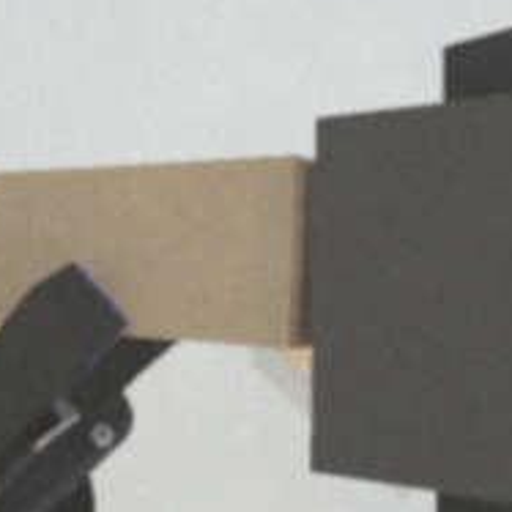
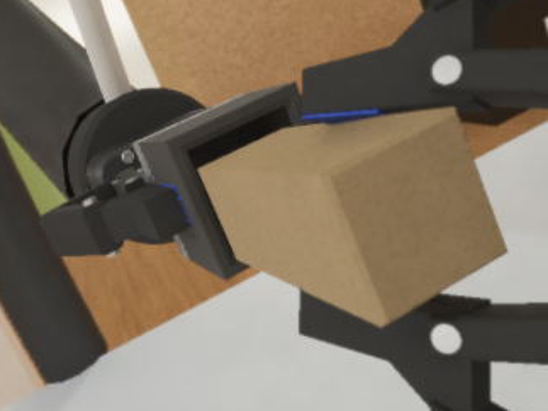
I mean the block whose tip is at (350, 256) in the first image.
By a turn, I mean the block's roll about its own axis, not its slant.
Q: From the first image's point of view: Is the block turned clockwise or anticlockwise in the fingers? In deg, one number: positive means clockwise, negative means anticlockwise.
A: 26.4
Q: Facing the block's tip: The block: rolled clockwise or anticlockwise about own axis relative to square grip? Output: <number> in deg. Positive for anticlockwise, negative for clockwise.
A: -26.4
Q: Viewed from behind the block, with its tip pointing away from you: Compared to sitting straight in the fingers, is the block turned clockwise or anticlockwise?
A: anticlockwise
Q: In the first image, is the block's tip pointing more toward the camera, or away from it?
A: toward
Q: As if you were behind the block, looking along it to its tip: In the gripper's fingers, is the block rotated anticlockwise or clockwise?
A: anticlockwise
